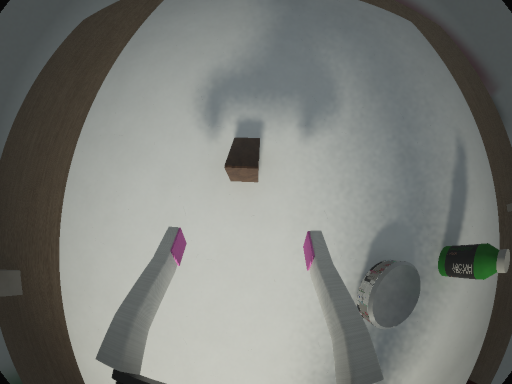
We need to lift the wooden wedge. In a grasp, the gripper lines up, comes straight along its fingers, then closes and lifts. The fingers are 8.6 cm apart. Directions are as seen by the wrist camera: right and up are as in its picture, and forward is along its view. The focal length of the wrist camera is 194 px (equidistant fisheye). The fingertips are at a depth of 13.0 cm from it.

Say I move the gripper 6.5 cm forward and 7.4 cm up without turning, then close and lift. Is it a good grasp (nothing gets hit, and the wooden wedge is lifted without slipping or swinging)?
Yes.

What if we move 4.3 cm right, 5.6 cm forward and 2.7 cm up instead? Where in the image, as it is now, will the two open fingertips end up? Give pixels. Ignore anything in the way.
[246, 196] and [332, 197]

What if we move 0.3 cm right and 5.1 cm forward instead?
[205, 224] and [295, 226]

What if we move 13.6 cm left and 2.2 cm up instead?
[69, 201] and [126, 205]

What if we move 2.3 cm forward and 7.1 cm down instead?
[199, 303] and [293, 306]

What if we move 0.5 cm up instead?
[183, 228] and [305, 231]

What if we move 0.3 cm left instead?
[180, 235] and [300, 239]

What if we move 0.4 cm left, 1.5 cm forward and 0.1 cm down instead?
[185, 232] and [294, 235]
